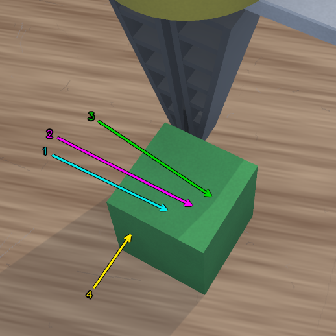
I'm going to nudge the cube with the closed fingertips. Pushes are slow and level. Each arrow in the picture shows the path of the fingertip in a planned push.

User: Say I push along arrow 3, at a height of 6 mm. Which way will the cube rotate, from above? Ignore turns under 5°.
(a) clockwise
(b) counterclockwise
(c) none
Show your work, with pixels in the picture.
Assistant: The push goes from (98, 121) to (210, 195).
In the picture, it goes mostly right.
The center of mass is at (185, 209). Projected to the push's height, it's at (186, 225).
The push's line passes above the center of mass.
Pushing right, above the center of mass, turns it clockwise.
Answer: a
